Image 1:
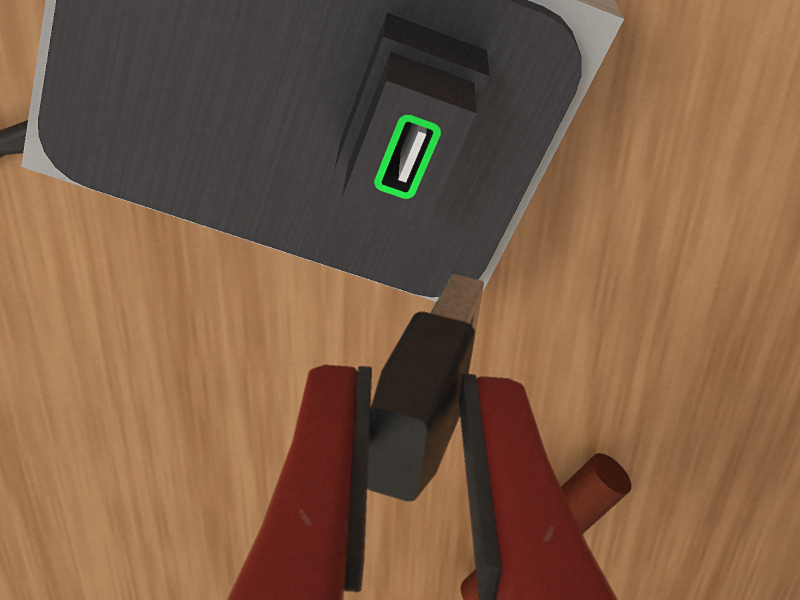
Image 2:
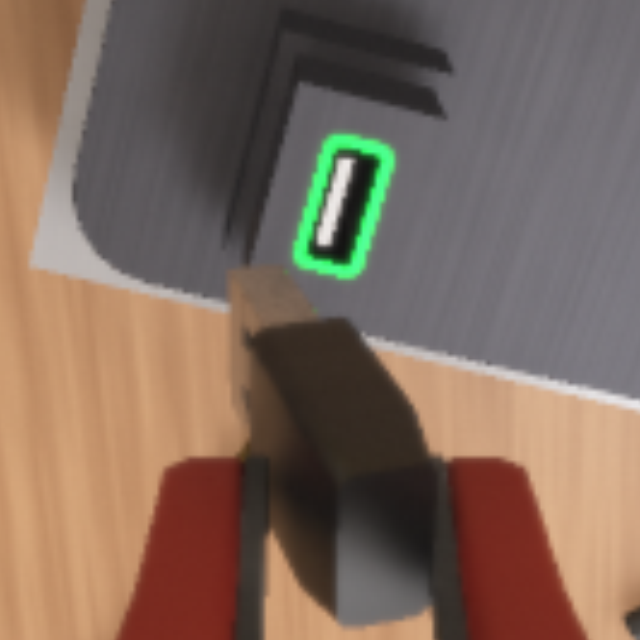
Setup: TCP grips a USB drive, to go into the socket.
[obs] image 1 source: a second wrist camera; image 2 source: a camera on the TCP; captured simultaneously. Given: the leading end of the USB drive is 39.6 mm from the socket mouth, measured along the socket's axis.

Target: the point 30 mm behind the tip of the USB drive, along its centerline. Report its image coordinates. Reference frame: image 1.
[395, 452]
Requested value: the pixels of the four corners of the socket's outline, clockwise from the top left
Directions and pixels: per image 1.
[406, 120], [434, 130], [407, 193], [380, 183]
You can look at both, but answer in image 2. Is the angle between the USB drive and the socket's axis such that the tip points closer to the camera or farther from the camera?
closer
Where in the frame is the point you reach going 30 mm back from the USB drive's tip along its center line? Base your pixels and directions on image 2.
[382, 542]
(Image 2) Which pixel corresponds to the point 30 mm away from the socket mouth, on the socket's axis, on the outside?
[360, 317]
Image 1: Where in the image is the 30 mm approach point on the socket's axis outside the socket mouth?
[400, 253]
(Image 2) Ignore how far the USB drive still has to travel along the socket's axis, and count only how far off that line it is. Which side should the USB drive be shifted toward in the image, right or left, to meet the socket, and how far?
Right, 8.7 mm
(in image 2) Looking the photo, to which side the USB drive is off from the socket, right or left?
Left
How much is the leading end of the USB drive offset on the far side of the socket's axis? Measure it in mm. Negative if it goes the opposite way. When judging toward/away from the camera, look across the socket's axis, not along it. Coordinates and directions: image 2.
-3.2
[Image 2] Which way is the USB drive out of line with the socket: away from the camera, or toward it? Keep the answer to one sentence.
It is out of line toward the camera.
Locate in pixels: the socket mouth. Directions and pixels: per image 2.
[343, 206]
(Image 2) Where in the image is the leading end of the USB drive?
[255, 334]
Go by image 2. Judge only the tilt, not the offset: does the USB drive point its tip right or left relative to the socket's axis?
left
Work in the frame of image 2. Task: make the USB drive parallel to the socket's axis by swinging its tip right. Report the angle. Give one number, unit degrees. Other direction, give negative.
15
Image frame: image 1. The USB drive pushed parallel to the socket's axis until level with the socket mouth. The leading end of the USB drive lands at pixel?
[457, 176]
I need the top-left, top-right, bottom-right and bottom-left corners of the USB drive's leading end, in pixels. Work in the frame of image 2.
[227, 268], [283, 261], [283, 397], [229, 404]
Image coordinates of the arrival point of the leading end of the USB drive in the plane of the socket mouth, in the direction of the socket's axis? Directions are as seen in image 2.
[256, 183]
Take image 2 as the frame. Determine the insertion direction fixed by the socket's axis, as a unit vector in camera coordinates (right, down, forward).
[-0.03, -0.39, 0.92]
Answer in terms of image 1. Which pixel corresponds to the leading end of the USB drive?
[462, 315]
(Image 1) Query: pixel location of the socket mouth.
[406, 157]
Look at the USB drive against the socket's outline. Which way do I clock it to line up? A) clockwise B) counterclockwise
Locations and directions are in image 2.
A
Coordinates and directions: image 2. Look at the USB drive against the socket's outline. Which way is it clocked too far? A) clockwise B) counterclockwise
B
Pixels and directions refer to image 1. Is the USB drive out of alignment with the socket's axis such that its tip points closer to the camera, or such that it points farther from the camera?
farther
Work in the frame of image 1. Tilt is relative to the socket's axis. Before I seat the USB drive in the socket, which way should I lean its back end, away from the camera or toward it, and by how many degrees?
Away from the camera, by 5 degrees.
